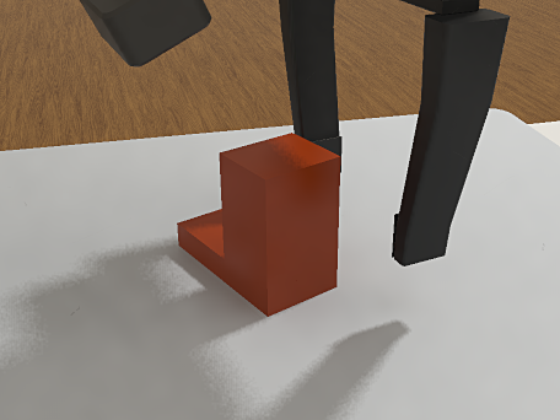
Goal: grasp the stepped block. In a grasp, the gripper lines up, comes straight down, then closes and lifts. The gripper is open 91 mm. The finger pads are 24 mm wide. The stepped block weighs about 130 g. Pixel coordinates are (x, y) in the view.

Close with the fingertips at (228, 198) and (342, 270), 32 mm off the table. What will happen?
It's held firmly, and lifts cleanly.
